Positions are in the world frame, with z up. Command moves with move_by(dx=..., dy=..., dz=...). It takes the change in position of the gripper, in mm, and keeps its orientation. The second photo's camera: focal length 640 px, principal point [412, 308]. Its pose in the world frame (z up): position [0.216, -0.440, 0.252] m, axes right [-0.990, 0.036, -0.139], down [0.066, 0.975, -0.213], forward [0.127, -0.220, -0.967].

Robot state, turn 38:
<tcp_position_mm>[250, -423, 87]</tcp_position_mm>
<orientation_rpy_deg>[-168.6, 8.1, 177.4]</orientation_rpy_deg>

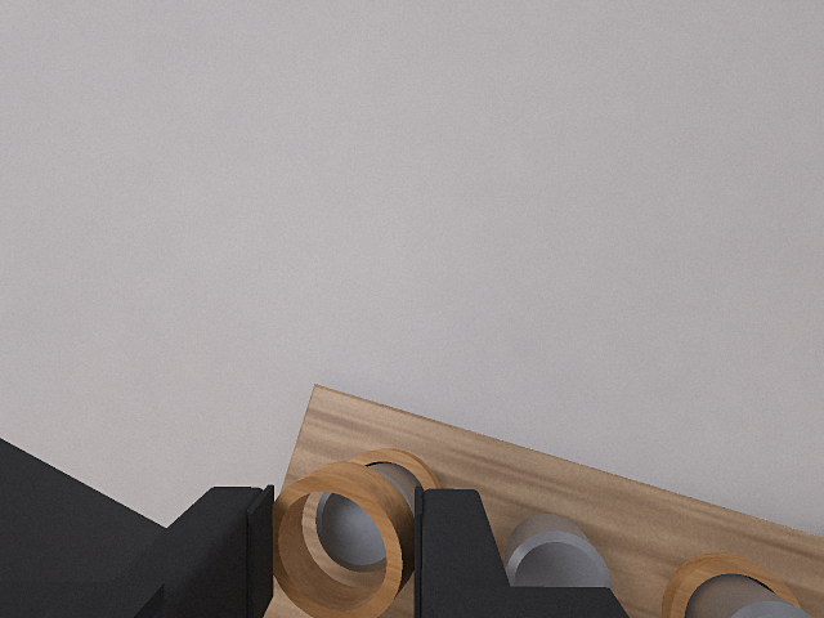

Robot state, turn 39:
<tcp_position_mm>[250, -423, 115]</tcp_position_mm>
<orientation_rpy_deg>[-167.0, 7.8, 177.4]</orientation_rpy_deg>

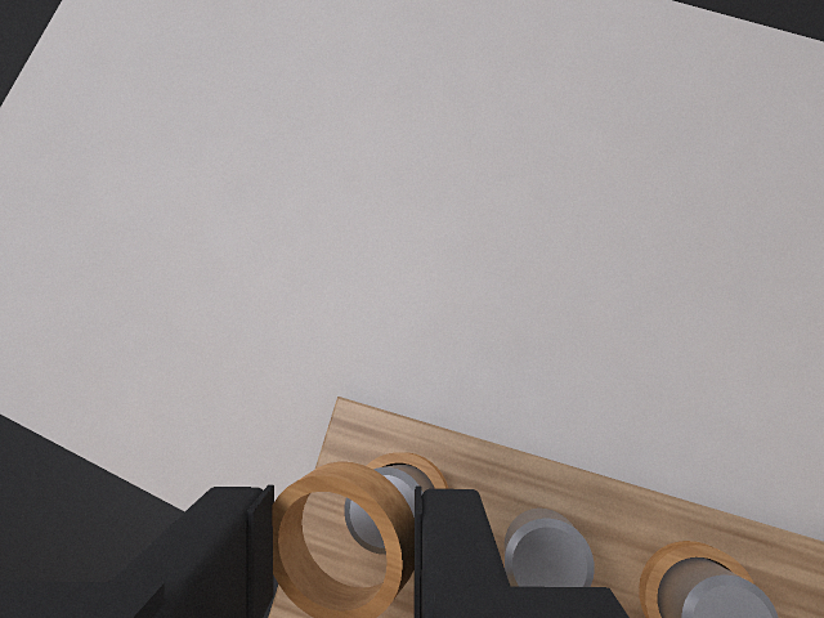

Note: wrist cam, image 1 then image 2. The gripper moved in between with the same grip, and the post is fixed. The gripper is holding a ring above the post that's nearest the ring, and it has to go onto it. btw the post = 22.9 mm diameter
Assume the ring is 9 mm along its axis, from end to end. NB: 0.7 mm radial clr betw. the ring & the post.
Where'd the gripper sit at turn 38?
[250, -423, 87]
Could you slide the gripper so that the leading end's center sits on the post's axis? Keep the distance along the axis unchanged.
move_by(dx=0, dy=-1, dz=0)
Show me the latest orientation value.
[-167.0, 7.8, 177.4]
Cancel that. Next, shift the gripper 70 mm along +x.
move_by(dx=70, dy=0, dz=0)
